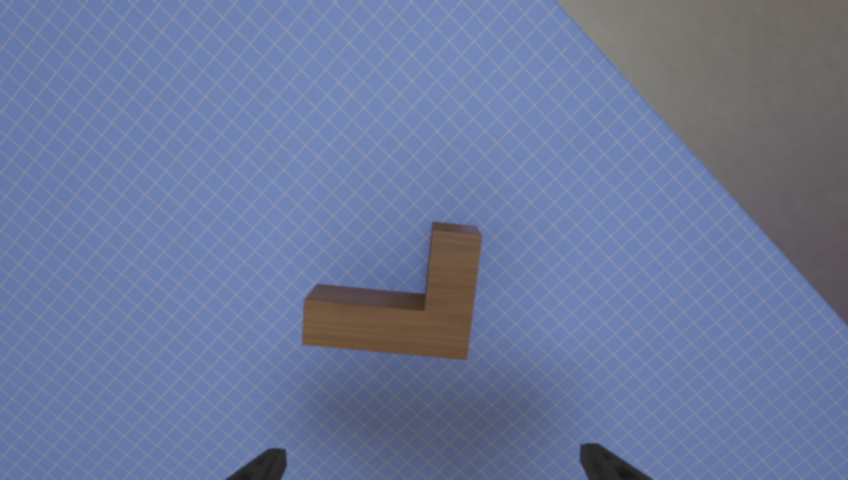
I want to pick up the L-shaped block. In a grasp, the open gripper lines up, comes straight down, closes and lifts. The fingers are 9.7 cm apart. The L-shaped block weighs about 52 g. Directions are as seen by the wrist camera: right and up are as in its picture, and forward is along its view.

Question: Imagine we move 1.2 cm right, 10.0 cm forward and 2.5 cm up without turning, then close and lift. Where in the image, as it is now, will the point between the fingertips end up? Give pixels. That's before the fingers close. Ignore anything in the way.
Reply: (451, 324)

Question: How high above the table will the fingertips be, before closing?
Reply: 0.8 cm

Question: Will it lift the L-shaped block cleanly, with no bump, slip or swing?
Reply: No

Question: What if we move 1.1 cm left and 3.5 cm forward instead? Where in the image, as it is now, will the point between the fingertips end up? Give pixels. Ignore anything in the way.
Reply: (402, 414)

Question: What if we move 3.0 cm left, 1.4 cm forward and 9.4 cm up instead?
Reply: (349, 175)

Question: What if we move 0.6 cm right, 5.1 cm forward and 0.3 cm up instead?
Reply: (444, 392)

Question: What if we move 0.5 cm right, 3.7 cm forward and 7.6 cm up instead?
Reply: (442, 227)

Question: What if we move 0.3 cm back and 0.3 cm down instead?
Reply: (432, 468)

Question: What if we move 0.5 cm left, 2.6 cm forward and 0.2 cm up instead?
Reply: (418, 418)

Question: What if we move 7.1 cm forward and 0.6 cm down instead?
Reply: (429, 398)
